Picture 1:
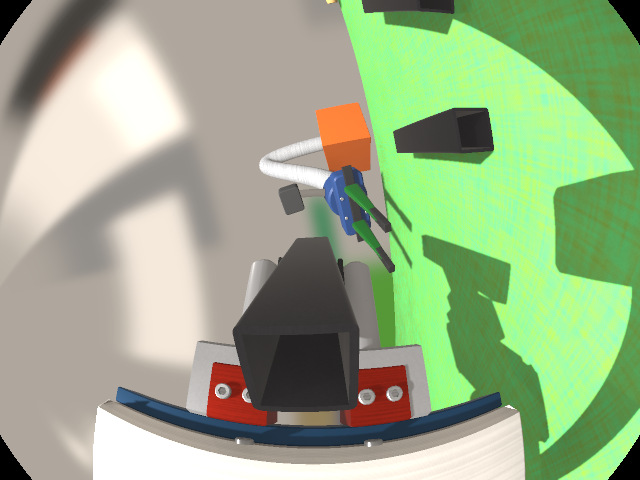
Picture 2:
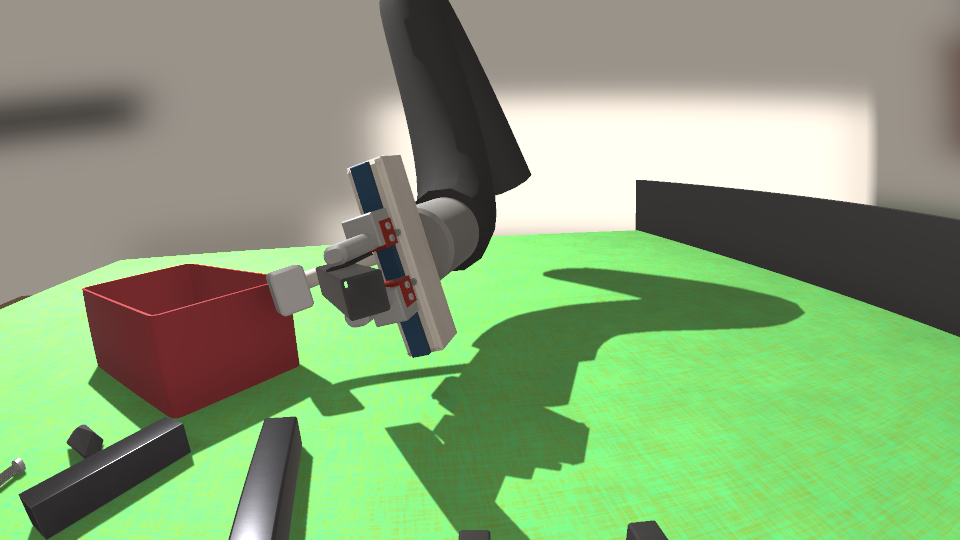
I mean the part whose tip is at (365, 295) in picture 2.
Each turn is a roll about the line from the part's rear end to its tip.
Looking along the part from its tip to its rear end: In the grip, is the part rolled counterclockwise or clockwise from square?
Clockwise
